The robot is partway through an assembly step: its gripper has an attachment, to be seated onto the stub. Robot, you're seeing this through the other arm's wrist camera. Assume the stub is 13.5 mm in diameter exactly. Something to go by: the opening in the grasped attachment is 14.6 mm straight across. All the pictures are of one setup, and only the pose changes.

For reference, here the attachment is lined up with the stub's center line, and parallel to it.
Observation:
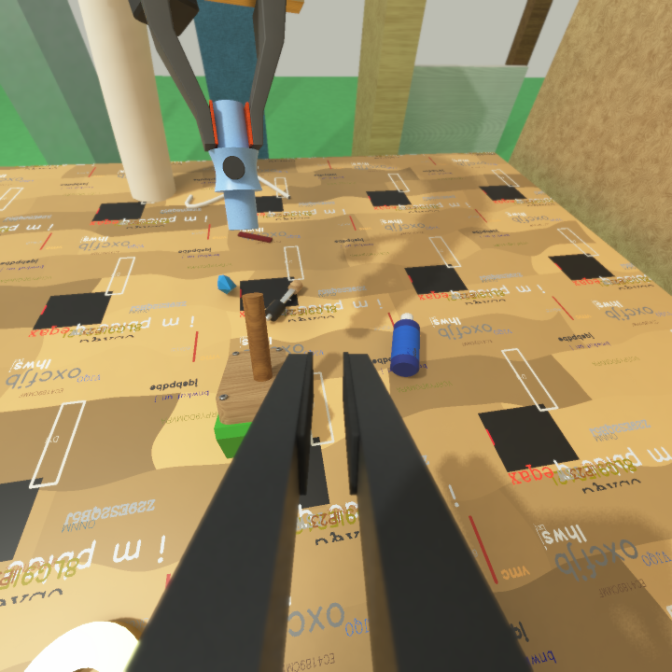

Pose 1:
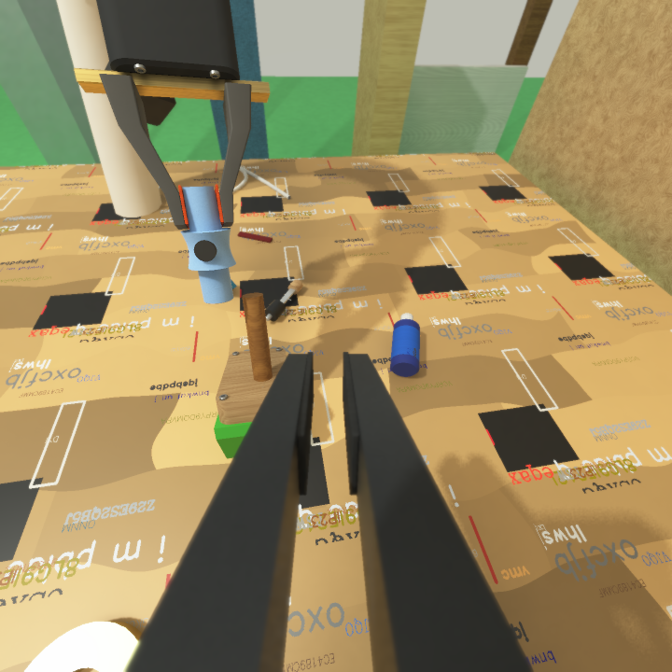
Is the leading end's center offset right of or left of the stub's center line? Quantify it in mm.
20.8 mm left

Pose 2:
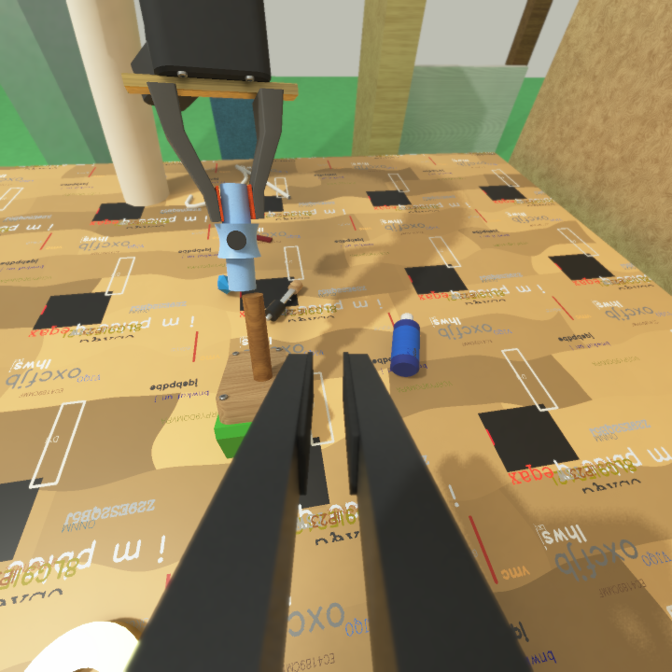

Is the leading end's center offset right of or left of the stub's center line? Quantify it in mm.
5.7 mm left

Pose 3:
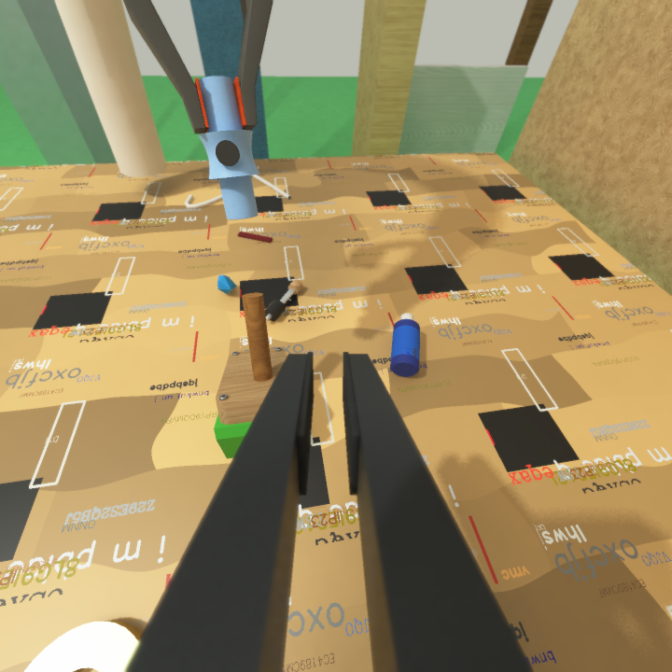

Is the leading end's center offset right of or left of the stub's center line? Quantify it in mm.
0.2 mm right

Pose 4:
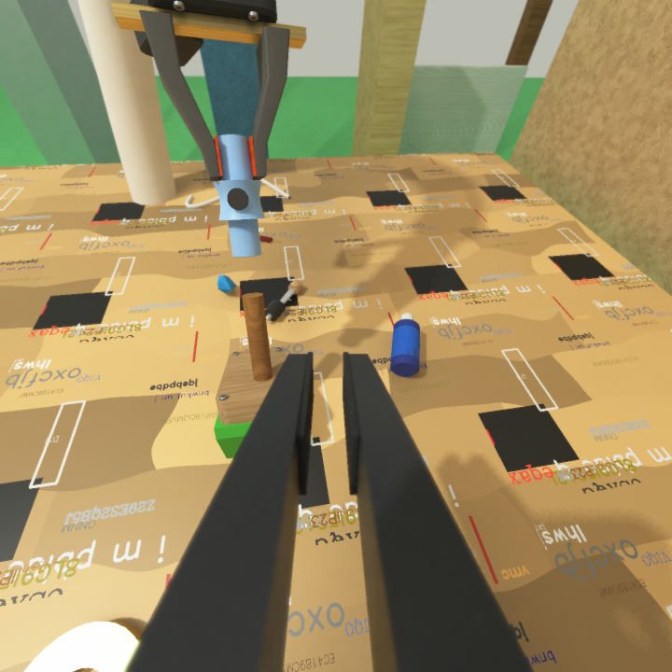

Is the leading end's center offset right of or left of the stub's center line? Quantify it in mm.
0.0 mm

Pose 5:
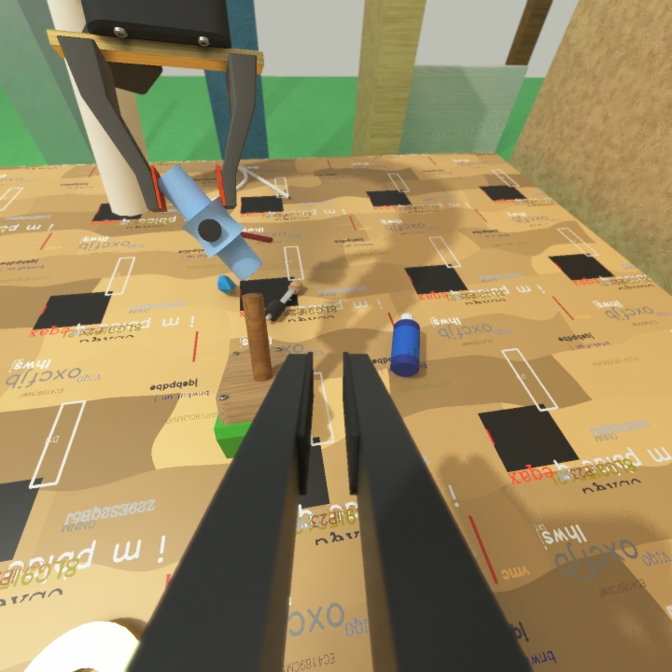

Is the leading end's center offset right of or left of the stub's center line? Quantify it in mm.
1.3 mm right

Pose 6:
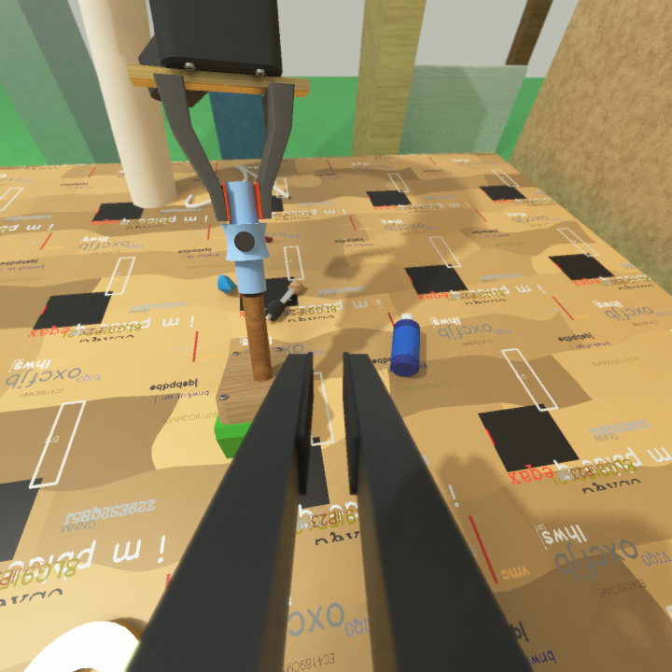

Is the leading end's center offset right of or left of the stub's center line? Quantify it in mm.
0.4 mm right

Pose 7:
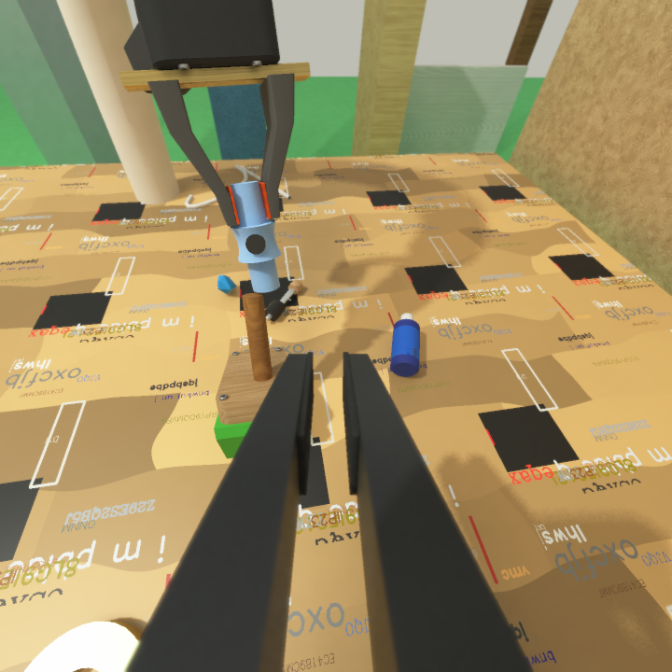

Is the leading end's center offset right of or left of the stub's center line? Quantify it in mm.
9.7 mm right
